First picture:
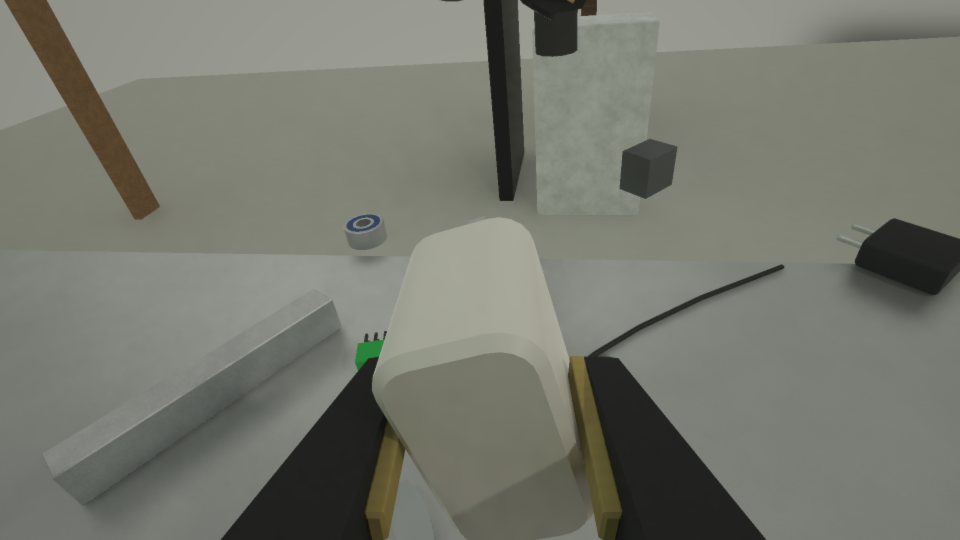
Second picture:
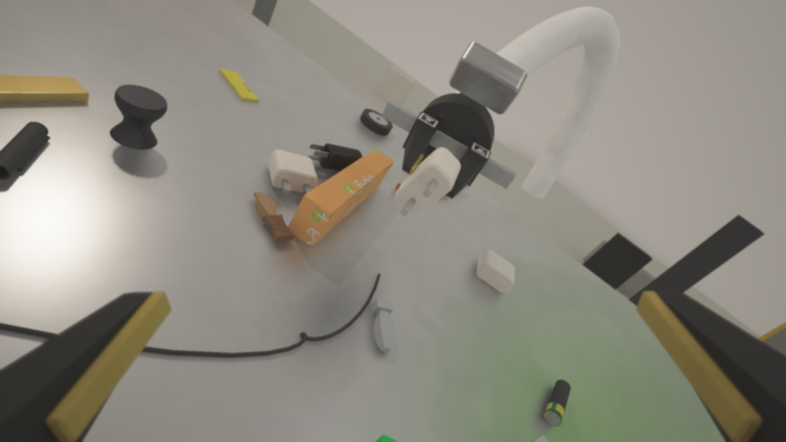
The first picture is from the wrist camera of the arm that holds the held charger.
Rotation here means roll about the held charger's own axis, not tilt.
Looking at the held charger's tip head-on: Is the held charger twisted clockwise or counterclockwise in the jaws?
Clockwise
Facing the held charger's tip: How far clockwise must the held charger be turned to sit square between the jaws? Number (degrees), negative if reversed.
-17
